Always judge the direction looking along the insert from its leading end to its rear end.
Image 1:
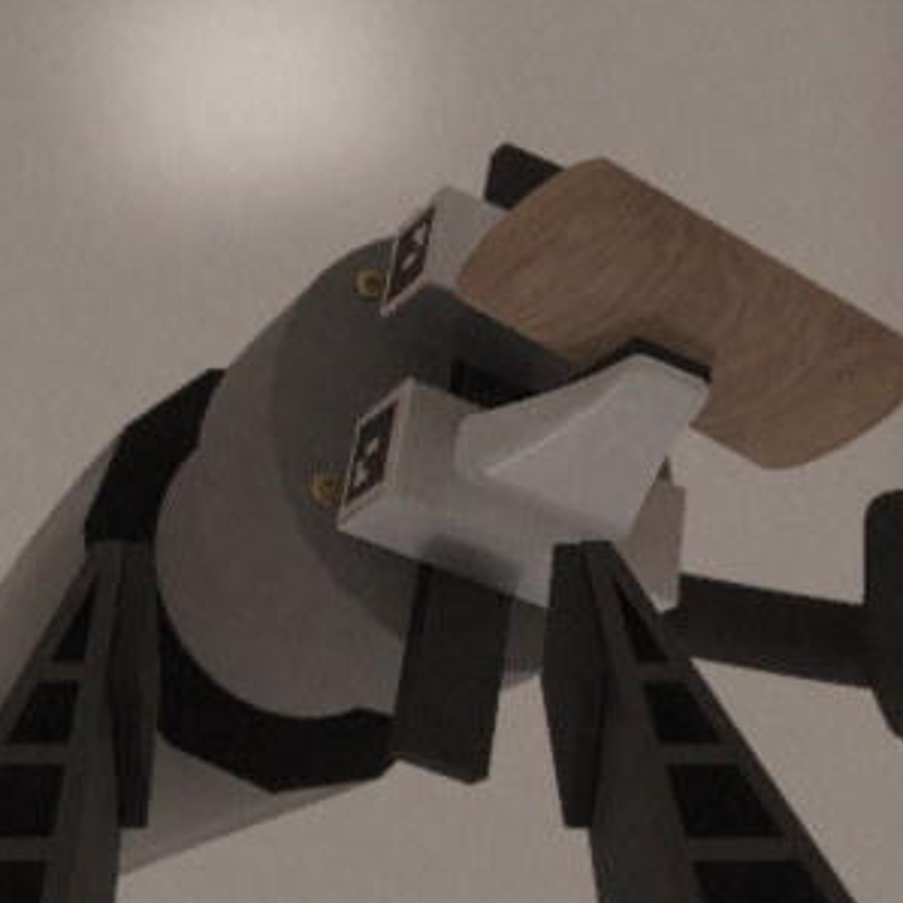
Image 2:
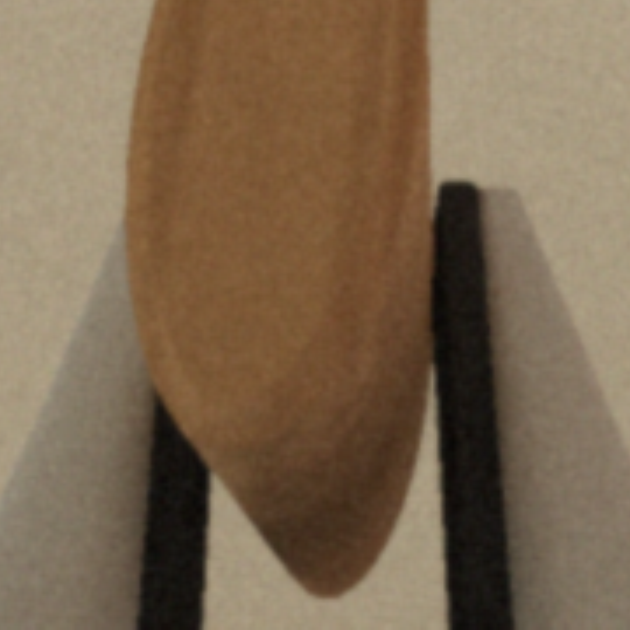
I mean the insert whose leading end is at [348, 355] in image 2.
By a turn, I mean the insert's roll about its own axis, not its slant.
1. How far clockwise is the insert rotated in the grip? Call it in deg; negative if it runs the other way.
-7
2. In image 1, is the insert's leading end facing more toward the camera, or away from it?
toward
